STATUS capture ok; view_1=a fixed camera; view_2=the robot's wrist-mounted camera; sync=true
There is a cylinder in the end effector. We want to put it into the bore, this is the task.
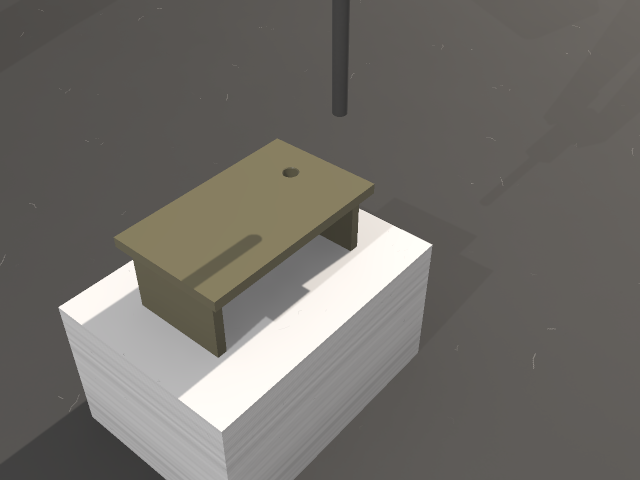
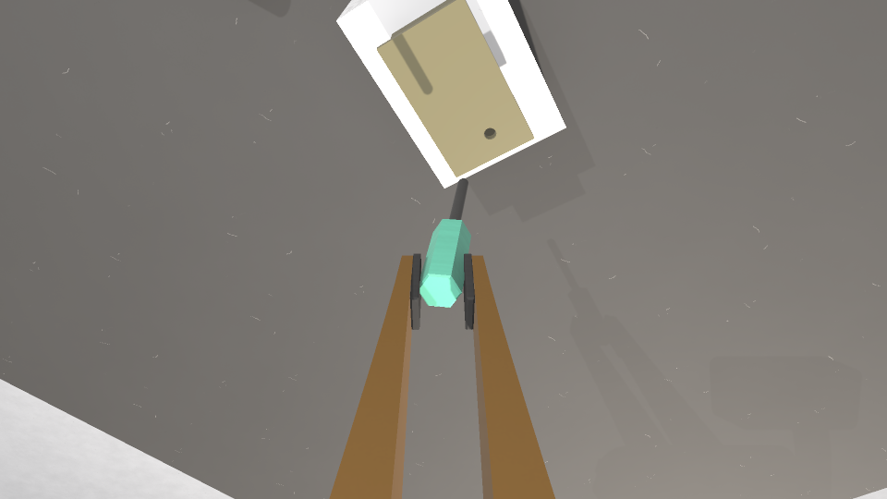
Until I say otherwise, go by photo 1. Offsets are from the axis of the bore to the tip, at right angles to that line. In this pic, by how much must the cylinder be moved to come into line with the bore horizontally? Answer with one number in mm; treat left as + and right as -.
+13.3 mm
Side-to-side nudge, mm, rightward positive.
-13.3 mm
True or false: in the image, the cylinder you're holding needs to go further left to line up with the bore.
True
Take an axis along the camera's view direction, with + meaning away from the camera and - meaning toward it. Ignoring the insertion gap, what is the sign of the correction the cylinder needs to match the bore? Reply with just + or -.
+
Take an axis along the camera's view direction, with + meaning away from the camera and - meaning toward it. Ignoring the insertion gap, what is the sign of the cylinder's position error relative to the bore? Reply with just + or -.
-
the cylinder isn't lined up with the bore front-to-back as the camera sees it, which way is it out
forward, toward the camera
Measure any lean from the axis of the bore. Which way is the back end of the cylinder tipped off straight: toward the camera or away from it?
The back end is tipped toward the camera.
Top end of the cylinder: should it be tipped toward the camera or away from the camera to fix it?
away
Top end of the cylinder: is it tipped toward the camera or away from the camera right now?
toward
